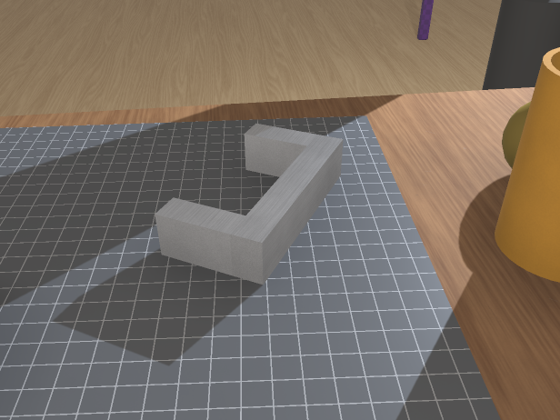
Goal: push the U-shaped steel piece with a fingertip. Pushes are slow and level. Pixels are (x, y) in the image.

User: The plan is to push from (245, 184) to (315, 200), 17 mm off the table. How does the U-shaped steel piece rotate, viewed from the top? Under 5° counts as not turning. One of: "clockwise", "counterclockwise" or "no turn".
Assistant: no turn
